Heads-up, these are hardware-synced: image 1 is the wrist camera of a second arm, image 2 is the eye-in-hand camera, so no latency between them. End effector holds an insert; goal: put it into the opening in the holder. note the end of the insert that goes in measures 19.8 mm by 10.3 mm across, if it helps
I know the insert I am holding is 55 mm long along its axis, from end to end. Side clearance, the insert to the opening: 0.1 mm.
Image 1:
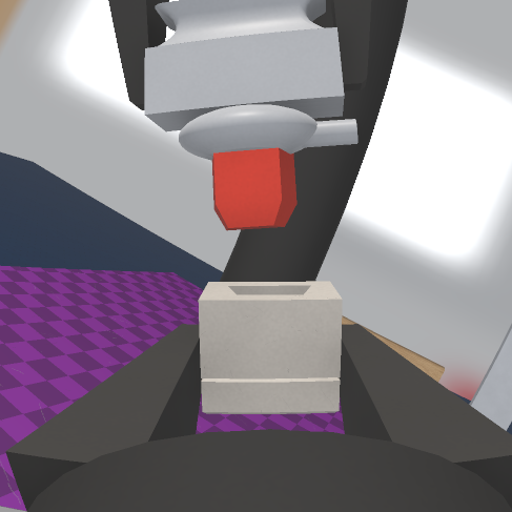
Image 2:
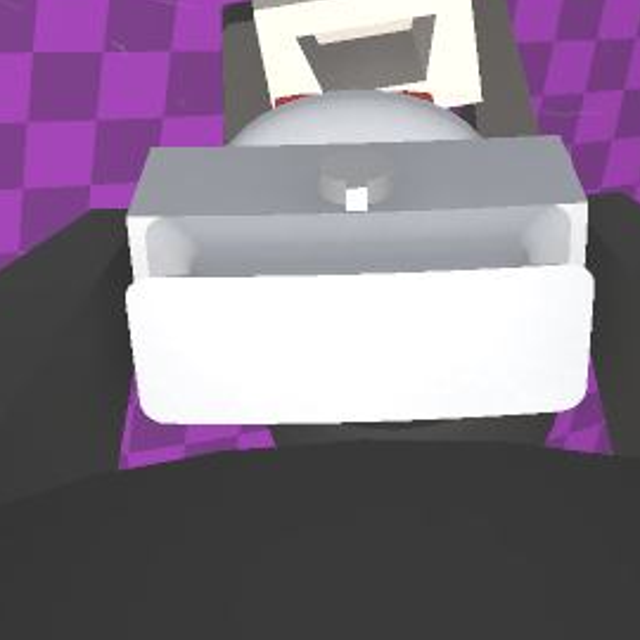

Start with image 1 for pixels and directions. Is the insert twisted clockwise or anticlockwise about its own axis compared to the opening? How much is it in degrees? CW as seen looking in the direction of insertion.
7 deg clockwise

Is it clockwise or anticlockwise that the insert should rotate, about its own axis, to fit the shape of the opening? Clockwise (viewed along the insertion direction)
anticlockwise

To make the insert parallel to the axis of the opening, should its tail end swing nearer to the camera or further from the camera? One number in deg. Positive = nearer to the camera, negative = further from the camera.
9

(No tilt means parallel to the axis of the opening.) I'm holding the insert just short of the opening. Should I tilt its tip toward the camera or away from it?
Away from the camera.

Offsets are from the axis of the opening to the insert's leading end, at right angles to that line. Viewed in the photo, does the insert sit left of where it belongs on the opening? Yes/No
Yes

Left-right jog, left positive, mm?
-3.7 mm

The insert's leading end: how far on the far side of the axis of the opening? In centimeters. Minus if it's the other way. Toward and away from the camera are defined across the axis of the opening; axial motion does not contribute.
-0.05

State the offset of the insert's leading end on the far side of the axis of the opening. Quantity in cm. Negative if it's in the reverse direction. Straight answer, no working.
-0.05

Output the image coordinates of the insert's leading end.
(253, 227)

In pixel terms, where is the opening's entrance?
(269, 290)

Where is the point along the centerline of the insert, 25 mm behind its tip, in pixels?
(247, 120)

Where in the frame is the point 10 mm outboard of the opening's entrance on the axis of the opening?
(269, 246)

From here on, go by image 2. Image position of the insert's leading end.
(354, 117)

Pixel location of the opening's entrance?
(371, 57)

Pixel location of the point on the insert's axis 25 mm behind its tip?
(357, 203)

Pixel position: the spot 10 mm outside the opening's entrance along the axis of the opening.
(378, 92)

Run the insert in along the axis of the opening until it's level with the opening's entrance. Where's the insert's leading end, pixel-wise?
(345, 65)

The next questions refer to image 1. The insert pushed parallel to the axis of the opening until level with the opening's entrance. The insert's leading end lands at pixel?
(253, 290)

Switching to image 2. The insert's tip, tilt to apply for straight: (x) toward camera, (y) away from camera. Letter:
x

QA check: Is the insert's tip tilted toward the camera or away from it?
The tip is tilted 9° away from the camera.

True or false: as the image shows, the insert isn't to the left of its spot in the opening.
False

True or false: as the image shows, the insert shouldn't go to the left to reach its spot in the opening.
True
